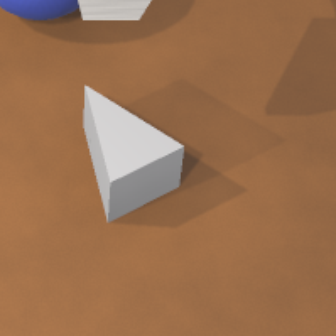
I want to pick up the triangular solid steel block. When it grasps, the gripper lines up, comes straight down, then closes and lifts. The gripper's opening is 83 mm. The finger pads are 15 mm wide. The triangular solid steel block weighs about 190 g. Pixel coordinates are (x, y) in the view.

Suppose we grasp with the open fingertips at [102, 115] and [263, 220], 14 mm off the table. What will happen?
A finger hits the triangular solid steel block on the way in.
